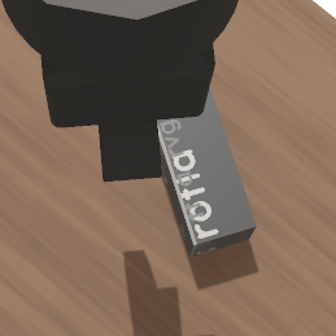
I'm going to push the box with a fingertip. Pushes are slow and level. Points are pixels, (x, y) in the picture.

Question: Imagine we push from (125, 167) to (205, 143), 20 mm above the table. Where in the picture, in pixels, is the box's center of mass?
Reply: (199, 174)

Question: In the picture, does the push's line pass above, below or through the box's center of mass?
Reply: Above it

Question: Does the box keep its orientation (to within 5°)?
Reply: No
